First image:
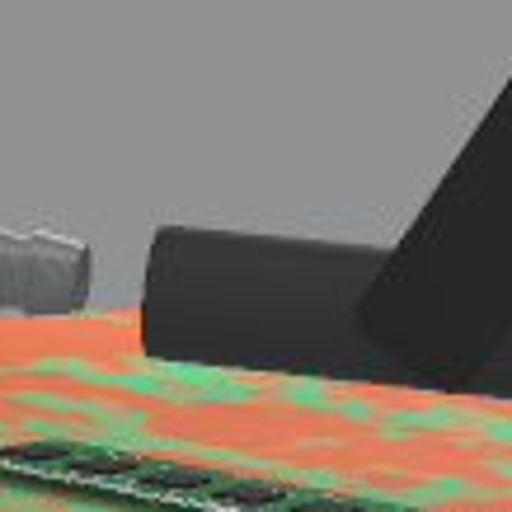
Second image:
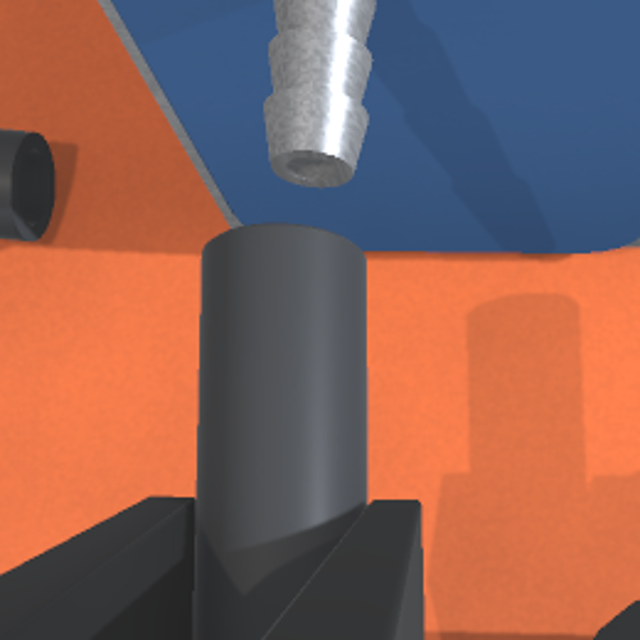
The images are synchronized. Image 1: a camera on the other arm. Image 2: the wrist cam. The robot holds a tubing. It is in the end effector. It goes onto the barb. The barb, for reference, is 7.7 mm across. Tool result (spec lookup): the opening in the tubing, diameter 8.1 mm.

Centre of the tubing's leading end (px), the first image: (154, 291)
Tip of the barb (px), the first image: (82, 279)
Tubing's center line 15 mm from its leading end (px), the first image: (327, 309)
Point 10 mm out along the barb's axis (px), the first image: (193, 292)
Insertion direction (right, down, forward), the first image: [-0.93, -0.13, 0.34]
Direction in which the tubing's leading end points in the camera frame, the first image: [-0.95, -0.12, 0.28]
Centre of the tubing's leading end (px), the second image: (284, 256)
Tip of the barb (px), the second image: (312, 169)
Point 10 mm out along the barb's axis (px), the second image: (303, 296)
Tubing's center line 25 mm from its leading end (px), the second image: (281, 591)
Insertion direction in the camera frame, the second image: [0.01, -0.97, 0.25]
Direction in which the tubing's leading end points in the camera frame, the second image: [-0.05, -0.97, 0.25]
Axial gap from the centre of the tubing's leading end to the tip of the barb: 0.0069 m
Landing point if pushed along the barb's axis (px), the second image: (291, 170)
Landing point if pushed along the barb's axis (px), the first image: (77, 282)
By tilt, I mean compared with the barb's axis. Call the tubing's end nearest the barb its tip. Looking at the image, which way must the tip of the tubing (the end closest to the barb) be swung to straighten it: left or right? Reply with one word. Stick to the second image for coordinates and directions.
right
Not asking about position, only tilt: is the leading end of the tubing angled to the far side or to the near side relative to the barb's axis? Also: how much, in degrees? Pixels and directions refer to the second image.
Far side, 1°
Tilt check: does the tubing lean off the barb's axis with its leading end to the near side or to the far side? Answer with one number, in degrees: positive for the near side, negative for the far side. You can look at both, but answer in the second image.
-1
